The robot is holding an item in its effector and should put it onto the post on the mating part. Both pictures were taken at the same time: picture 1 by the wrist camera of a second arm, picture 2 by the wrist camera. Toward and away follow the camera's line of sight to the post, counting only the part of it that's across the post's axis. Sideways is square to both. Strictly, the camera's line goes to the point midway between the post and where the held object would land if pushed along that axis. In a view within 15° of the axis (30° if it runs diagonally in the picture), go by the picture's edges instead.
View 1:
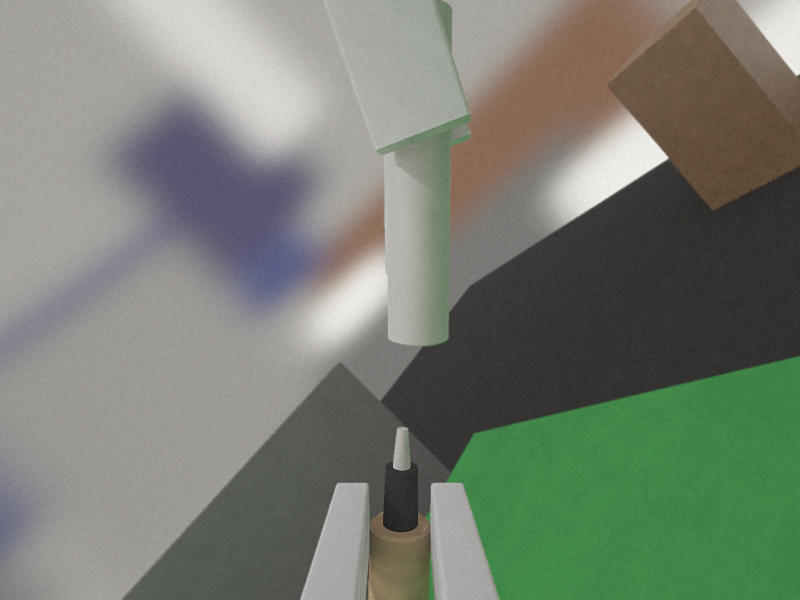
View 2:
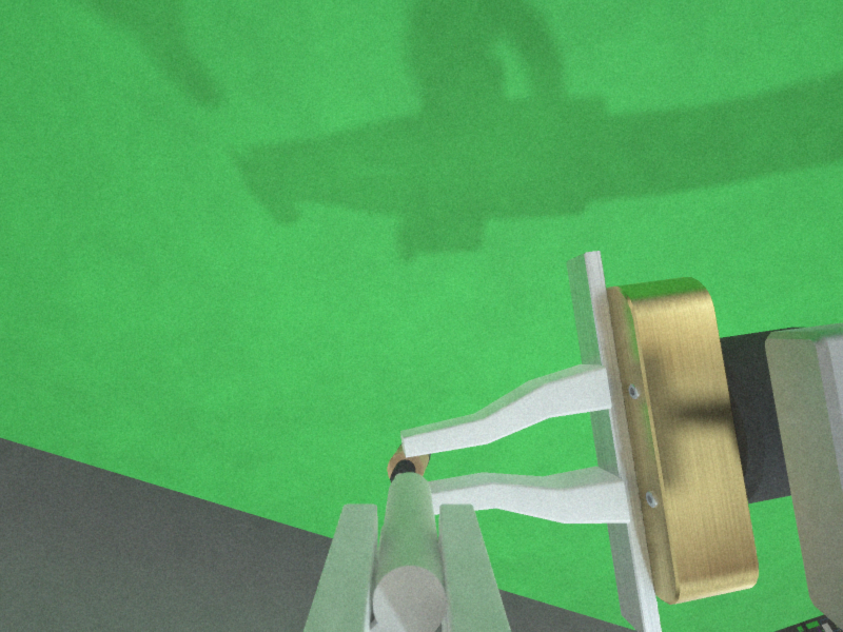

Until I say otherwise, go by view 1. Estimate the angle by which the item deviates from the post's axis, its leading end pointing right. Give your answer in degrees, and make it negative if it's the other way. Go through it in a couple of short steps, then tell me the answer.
Leading end at (418, 338)
30 mm back along its center line: (418, 169)
If it were straight, that would be at (422, 173)
The difference has a component of 4.4 px left
At about 5.67 px/mm, that's 4.4 / 5.67 = 0.8 mm
Its back end leans asin(0.8 / 30) = 2° that way, so its leading end points right
=> 2
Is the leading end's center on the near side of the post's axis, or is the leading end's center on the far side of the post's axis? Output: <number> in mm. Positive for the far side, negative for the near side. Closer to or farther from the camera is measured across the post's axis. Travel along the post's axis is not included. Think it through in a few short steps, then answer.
View 1: leading end at (418, 338), post at (402, 428)
View 2: leading end at (409, 493), post at (396, 485)
Let g be the gap along the axis, d the offset away from view 1's camera, and s the offset to the right in view 1
s ≈ 2.6 mm
In view 1 it looks 16.1 mm out along the axis: 0.95 g + 0.31 d = 16.1
In view 2 it looks 3.9 mm across the axis (right is positive): -0.81 d - 0.58 s = 3.9
Solving: g = 19.1 mm, d = -6.7 mm
=> -6.7
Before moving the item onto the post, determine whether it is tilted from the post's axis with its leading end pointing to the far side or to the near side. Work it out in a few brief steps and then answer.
If it were straight, the item would be seen about 82° from end-on
It's seen about 75° from end-on
Its back end leans 82 - 75 = 7° to the near side, so its leading end points to the far side
=> far side
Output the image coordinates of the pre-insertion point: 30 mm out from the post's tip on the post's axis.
(406, 278)
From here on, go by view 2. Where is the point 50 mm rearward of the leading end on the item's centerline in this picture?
(409, 587)
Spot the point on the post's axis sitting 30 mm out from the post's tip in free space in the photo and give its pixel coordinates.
(377, 519)
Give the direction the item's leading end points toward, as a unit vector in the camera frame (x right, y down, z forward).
[-0.02, 0.05, 1.00]
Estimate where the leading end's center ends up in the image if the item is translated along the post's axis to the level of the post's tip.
(417, 475)
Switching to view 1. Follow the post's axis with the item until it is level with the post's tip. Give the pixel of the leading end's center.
(415, 441)
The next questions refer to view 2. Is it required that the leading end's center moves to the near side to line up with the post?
no
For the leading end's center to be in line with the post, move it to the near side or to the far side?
far side
